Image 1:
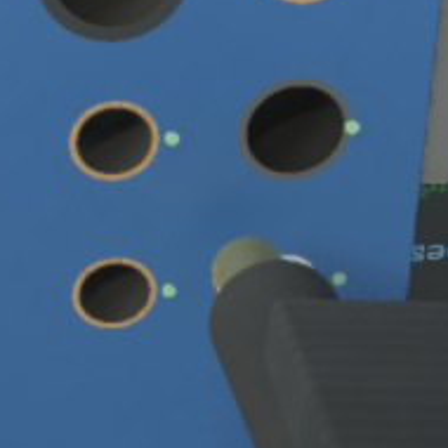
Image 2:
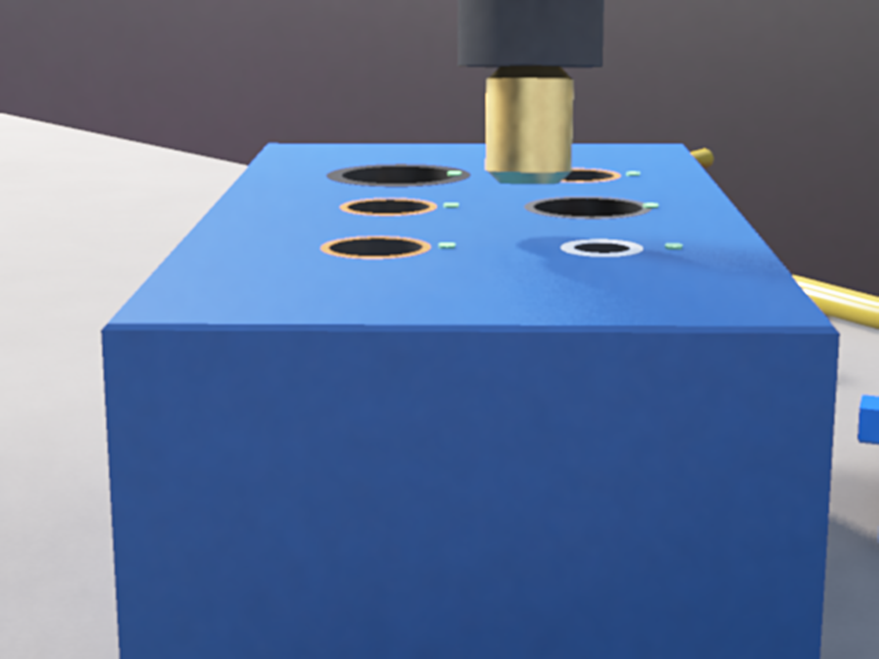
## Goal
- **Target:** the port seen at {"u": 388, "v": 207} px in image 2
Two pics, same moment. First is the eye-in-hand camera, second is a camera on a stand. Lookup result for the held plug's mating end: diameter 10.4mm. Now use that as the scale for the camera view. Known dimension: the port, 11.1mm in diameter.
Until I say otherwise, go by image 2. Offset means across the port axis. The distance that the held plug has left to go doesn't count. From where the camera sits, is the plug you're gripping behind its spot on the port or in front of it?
In front
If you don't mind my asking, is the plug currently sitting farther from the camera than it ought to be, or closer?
closer
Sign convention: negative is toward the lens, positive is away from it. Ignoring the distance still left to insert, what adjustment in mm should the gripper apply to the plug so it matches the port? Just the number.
18.1
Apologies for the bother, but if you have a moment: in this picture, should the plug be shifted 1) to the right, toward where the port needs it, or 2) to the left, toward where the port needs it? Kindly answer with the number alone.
2
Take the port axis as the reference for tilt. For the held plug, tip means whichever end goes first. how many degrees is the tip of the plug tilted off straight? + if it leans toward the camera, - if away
+7.0°
